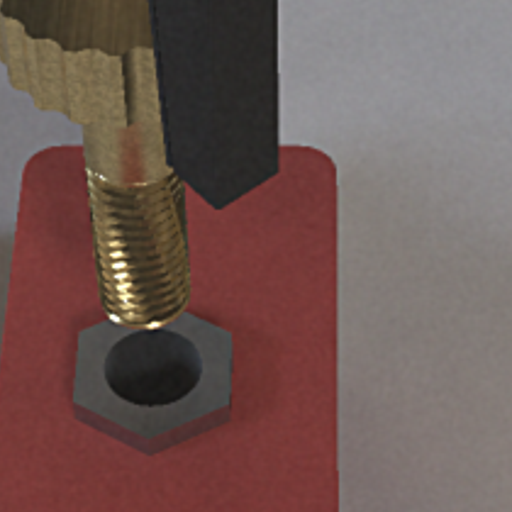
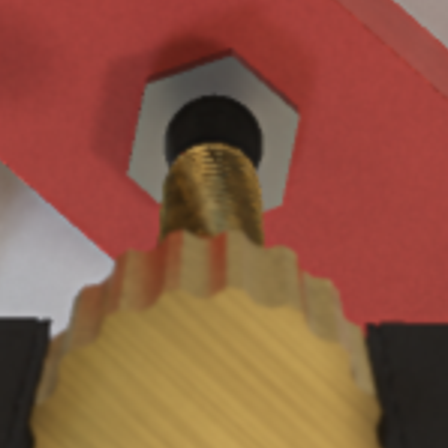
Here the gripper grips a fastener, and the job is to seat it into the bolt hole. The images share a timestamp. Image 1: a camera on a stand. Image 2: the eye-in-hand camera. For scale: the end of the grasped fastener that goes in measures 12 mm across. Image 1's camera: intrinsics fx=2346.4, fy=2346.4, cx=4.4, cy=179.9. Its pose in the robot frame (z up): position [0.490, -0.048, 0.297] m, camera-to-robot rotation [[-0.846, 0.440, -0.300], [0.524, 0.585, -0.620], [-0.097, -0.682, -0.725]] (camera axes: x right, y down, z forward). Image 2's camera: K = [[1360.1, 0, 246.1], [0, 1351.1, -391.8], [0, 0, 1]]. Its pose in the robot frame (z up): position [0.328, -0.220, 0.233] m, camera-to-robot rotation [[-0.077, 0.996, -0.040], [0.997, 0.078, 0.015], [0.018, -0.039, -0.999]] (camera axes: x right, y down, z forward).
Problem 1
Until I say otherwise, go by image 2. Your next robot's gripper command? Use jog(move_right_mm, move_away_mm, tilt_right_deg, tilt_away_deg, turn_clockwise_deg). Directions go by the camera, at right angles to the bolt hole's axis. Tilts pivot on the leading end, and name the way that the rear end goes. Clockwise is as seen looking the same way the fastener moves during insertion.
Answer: jog(0.1, -0.3, 0, 0, 0)
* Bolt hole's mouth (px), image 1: (153, 367)
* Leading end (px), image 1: (145, 296)
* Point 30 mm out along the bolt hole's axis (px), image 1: (140, 215)
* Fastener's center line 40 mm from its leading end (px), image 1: (126, 72)
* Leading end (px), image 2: (212, 190)
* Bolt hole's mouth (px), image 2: (213, 145)
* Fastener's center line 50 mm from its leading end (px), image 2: (207, 425)
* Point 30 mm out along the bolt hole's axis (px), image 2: (212, 243)
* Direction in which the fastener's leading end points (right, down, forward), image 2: [-0.02, 0.04, 1.00]
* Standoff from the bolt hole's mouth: 14.6 mm
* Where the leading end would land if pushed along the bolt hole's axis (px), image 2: (212, 147)
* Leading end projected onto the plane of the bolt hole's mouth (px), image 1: (151, 367)
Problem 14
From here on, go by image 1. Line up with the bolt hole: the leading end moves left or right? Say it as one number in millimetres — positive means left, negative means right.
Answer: -0.3
